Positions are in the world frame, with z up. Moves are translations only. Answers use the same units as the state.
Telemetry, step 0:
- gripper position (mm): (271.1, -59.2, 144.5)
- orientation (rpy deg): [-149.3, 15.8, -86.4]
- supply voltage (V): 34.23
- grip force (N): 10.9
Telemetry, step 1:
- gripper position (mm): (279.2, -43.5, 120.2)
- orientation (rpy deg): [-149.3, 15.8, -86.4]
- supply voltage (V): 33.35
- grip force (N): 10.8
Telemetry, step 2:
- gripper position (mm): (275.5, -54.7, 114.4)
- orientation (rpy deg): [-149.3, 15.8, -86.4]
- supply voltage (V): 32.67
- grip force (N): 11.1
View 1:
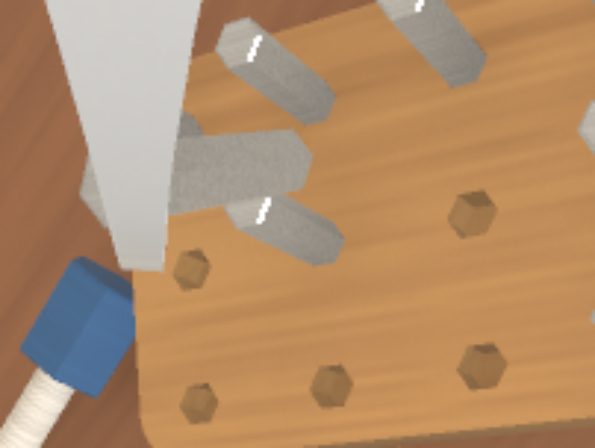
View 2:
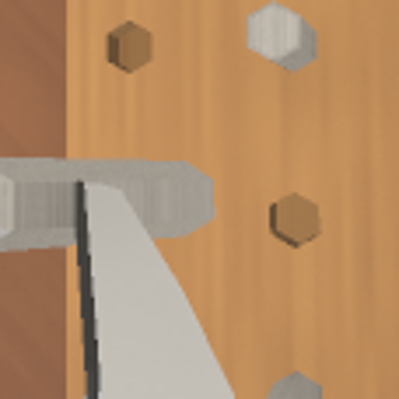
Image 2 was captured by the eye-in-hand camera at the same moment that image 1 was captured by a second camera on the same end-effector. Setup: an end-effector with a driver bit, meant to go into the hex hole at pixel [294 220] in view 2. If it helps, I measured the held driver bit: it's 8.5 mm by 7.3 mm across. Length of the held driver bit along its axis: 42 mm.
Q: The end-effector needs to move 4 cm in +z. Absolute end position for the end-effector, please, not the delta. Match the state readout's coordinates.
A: (275.5, -54.7, 154.4)
